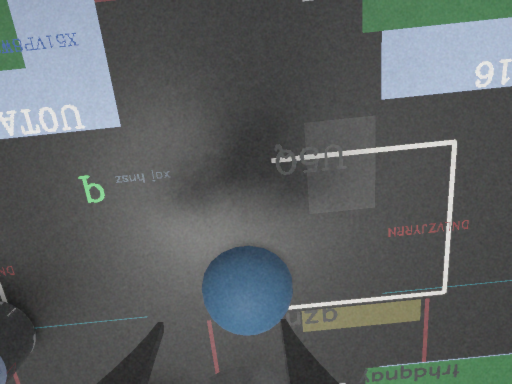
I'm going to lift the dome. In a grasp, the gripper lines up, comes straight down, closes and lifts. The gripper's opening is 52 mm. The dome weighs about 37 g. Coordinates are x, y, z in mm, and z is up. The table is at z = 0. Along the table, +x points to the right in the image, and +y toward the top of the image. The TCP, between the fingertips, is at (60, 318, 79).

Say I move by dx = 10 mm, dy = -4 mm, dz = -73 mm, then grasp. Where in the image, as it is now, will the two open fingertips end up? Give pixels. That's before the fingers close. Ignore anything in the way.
(204, 256) and (285, 254)

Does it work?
No

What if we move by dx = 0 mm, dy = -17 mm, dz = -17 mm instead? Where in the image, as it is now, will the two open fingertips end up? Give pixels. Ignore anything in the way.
(173, 331) and (276, 328)

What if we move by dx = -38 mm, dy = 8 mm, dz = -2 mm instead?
(76, 309) and (194, 306)

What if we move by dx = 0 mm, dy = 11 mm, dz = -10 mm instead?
(166, 291) and (279, 288)

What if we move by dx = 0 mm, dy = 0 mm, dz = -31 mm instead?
(176, 287) and (275, 285)

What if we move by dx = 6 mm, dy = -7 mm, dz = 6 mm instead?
(174, 347) and (294, 344)

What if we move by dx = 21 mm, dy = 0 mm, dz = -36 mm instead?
(217, 282) and (313, 279)

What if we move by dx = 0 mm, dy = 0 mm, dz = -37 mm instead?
(178, 281) and (274, 279)

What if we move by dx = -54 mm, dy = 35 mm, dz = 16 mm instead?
(0, 275) and (141, 272)
